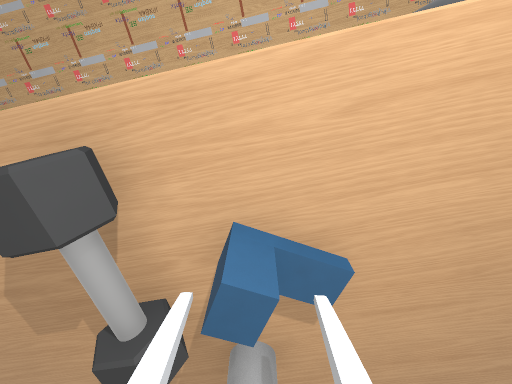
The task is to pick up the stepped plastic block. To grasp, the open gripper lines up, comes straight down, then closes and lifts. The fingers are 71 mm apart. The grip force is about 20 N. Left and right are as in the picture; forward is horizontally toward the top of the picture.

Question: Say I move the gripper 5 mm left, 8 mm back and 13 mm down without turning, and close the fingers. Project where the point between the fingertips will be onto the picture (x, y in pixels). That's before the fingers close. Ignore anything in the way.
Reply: (245, 289)

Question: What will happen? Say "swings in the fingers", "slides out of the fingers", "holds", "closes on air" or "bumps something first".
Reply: holds

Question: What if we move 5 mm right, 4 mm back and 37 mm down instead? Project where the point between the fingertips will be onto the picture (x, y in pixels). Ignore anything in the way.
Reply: (261, 260)

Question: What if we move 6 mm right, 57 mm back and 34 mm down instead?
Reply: (262, 315)

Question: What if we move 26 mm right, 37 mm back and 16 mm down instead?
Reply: (290, 317)

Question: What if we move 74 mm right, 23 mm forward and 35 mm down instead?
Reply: (361, 230)

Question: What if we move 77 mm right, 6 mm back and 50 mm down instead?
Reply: (351, 252)
